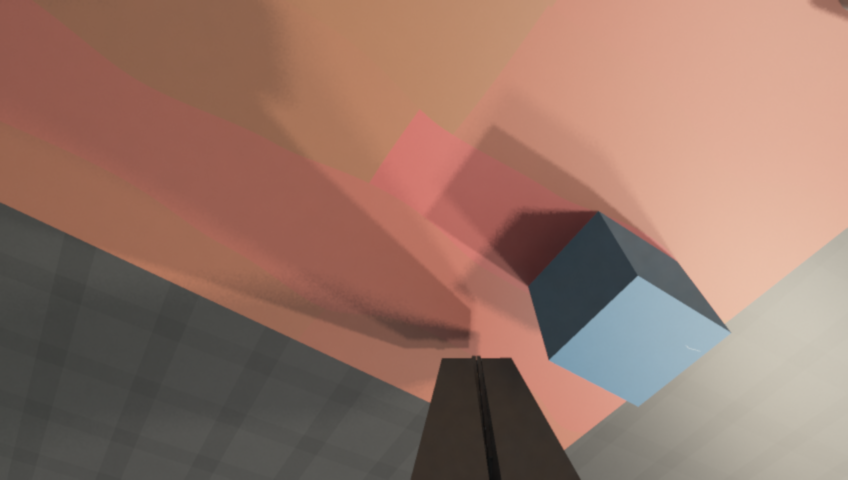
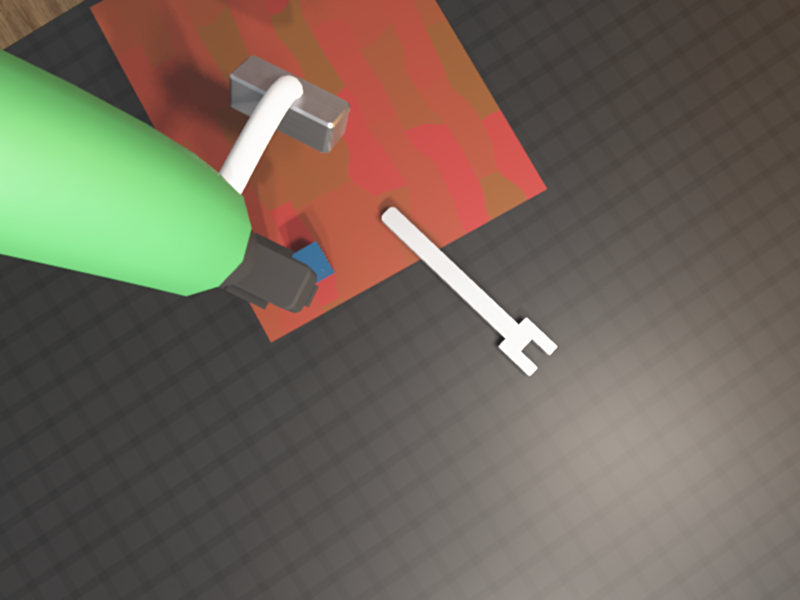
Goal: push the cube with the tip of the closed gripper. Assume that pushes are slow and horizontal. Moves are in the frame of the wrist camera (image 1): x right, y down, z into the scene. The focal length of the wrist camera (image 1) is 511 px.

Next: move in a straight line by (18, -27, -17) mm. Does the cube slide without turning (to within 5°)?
No

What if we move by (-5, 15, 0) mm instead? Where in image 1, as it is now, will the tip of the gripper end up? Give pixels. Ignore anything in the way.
(452, 435)
